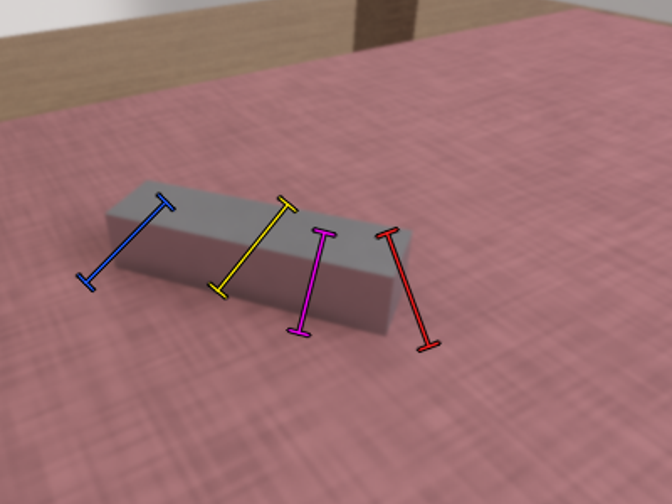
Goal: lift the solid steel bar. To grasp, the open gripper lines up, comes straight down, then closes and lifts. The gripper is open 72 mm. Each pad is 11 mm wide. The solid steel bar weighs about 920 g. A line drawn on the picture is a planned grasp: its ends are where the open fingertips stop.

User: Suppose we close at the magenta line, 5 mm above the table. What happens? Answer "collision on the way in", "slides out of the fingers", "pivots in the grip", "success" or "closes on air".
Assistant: pivots in the grip
